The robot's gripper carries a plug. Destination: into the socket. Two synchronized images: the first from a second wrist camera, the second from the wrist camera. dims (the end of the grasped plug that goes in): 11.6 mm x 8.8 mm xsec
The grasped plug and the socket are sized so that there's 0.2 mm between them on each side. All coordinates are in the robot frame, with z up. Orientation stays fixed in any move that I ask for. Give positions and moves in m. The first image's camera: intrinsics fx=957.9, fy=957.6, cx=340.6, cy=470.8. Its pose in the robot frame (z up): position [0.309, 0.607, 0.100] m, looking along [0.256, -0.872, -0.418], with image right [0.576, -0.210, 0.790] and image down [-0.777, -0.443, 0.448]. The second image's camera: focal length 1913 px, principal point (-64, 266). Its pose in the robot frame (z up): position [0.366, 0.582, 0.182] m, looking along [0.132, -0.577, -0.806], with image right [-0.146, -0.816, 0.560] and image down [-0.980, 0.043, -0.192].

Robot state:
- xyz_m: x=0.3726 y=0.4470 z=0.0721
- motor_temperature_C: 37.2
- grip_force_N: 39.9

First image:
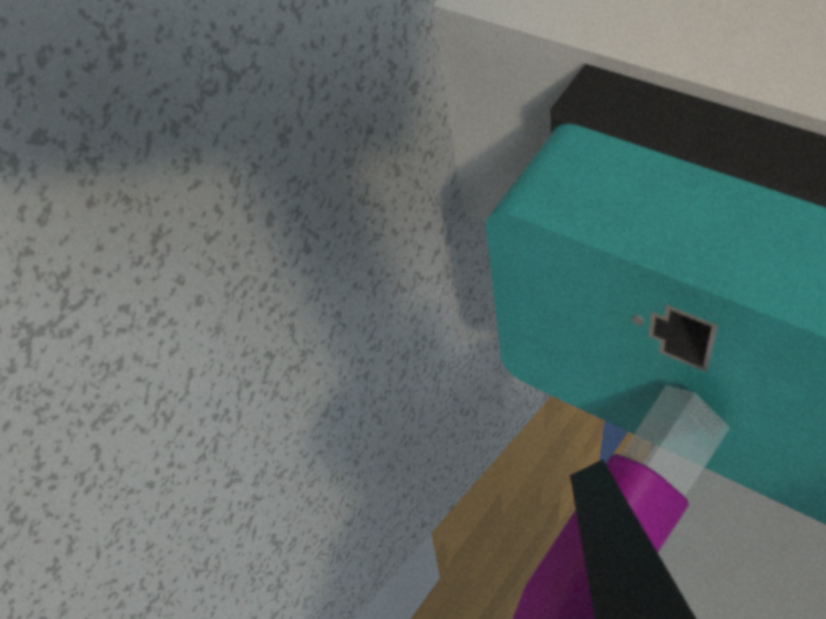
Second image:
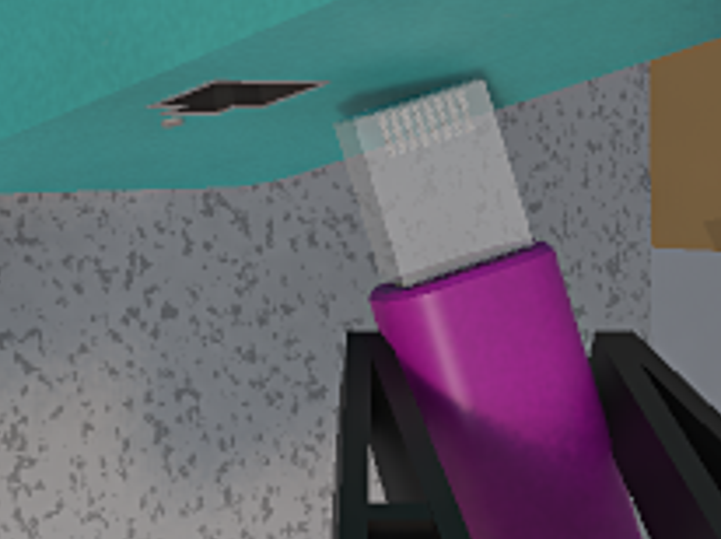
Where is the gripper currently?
x=0.3726 y=0.4470 z=0.0721
